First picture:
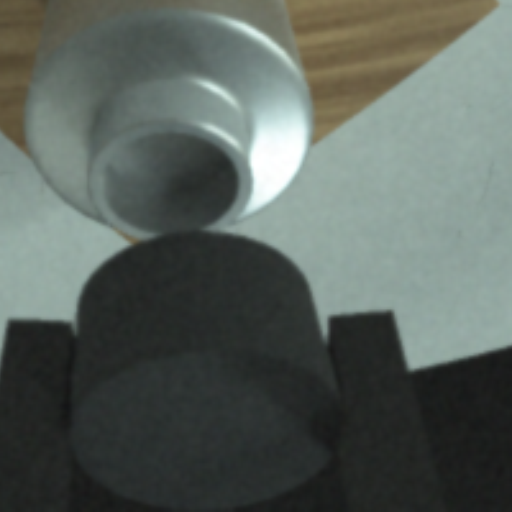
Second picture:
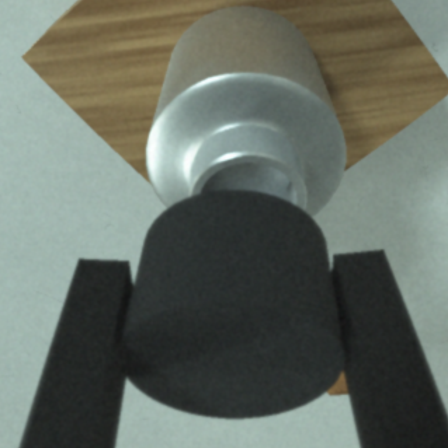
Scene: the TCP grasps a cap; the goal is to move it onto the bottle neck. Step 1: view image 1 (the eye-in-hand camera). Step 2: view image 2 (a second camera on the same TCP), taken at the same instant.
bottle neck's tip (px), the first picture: (170, 185)
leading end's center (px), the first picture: (195, 314)
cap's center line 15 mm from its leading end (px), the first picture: (204, 400)
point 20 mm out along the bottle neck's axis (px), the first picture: (173, 282)
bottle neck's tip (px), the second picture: (247, 202)
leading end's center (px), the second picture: (235, 258)
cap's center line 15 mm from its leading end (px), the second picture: (232, 334)
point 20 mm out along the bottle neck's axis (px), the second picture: (250, 275)
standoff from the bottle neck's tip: 21.1 mm
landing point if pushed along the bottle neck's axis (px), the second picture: (234, 181)
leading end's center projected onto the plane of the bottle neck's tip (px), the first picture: (189, 212)
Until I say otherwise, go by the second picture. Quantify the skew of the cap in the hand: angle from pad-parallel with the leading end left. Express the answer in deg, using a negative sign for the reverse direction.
-3
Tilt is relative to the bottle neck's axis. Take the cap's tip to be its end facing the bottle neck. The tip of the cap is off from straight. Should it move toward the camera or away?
away
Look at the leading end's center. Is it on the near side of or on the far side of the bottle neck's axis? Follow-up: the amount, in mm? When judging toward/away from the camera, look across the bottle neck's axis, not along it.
5.0 mm to the near side
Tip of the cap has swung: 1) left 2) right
2
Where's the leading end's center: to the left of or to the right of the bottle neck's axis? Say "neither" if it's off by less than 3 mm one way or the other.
neither
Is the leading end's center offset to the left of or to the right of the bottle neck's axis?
left
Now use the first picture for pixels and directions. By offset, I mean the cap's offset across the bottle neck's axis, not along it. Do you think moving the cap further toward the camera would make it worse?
No
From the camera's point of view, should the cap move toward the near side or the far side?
Toward the near side.
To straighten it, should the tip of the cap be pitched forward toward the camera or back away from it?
The tip should be pitched forward toward the camera.
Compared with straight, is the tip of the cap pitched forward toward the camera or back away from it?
The tip is pitched back away from the camera.
